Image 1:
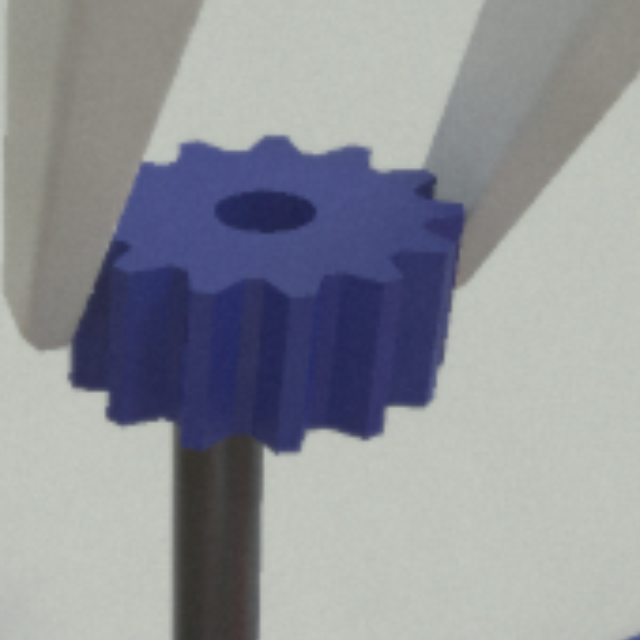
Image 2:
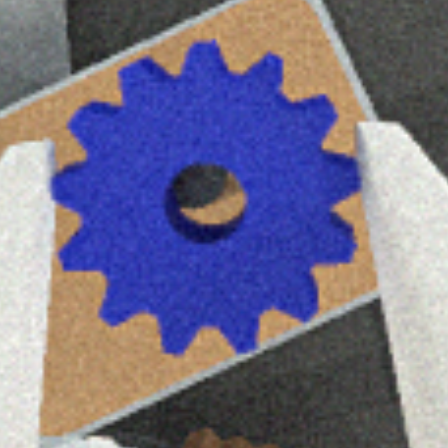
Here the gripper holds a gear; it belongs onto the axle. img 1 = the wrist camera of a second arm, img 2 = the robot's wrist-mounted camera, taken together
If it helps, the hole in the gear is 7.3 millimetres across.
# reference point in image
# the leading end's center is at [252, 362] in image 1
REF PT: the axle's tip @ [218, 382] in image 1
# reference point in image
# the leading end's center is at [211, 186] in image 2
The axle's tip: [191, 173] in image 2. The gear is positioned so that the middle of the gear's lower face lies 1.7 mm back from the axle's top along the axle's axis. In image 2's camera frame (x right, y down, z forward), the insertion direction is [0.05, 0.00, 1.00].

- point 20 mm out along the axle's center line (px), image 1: [222, 114]
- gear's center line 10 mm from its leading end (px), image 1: [262, 236]
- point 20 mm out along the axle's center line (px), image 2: [172, 175]
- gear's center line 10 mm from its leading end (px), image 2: [205, 200]
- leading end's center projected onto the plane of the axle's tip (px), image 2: [212, 186]
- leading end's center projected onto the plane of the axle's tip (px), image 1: [251, 383]
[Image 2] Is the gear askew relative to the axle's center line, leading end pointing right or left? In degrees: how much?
left, 1 degree
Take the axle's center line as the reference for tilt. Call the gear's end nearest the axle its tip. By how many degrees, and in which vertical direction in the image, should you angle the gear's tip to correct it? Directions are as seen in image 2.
6° down
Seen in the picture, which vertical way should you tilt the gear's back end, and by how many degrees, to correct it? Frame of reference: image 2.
Up, 6°
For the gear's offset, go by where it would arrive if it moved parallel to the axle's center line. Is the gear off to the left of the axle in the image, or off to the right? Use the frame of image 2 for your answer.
It's off to the right.
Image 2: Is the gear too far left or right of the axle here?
right
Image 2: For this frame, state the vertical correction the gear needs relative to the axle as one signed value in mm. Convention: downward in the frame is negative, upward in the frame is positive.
+1.3 mm
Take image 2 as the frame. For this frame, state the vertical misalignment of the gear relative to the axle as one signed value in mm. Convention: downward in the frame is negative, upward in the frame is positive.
-1.3 mm
